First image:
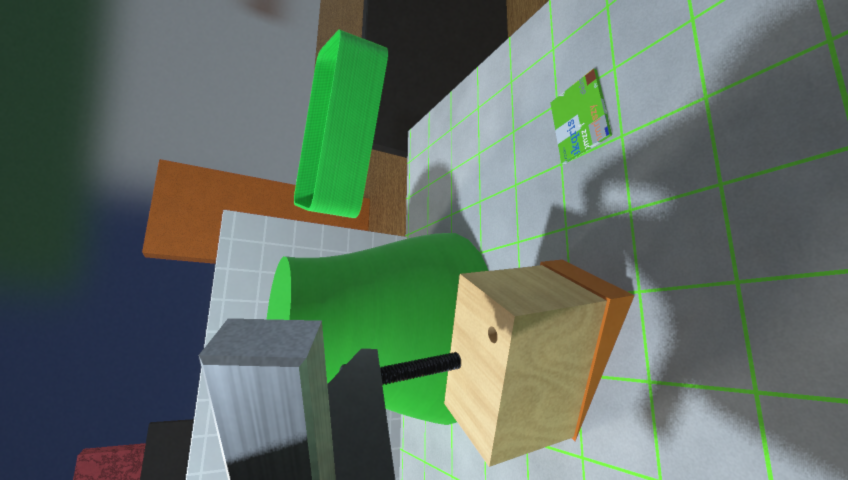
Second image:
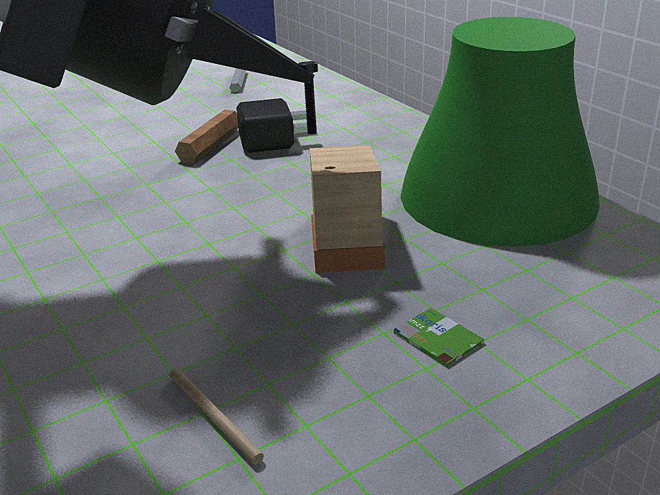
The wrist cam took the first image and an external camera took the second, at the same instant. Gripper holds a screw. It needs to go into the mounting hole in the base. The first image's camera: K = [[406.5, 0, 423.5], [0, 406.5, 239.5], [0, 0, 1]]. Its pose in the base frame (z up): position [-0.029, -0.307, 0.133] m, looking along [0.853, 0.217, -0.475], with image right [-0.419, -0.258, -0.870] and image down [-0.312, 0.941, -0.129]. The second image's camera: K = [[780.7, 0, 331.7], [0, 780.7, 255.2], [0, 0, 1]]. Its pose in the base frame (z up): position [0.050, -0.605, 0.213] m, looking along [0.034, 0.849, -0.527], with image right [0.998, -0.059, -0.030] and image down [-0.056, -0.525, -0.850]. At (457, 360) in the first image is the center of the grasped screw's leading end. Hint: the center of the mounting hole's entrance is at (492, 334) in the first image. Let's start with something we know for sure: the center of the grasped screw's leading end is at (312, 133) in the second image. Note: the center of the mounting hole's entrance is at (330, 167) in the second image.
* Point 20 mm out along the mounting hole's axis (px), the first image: (437, 345)
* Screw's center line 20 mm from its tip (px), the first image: (393, 373)
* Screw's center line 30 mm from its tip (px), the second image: (308, 70)
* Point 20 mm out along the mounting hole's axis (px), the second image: (328, 127)
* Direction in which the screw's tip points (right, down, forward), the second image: [0.06, 0.93, 0.36]
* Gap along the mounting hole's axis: 17 mm
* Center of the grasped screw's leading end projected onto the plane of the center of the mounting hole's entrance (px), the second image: (313, 168)
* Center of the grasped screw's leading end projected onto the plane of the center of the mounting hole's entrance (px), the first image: (506, 349)
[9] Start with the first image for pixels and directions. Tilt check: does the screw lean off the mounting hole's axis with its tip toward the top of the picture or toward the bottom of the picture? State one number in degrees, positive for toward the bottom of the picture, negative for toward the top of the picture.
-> 0
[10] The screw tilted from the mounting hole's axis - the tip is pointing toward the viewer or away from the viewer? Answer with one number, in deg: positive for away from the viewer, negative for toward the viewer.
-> 1
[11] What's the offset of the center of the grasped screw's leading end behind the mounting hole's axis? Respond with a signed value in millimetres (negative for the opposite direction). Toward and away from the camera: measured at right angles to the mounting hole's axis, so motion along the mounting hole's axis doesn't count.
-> -6
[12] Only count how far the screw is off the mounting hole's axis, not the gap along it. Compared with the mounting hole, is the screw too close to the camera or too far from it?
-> Too close
